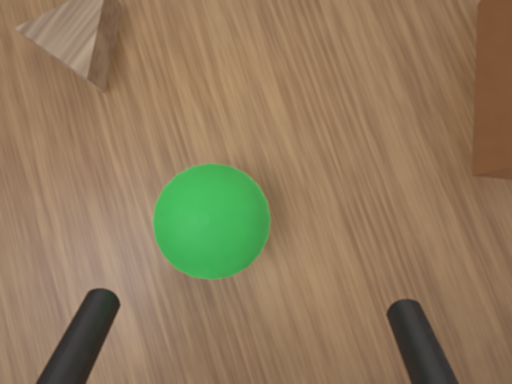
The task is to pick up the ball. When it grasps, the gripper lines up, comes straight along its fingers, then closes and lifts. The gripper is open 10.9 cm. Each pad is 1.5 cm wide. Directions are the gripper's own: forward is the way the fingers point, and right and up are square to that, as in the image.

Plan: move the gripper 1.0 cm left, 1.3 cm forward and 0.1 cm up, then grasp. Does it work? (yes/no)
no

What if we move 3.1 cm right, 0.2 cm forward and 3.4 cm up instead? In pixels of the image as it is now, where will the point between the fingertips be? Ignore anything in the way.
(342, 241)
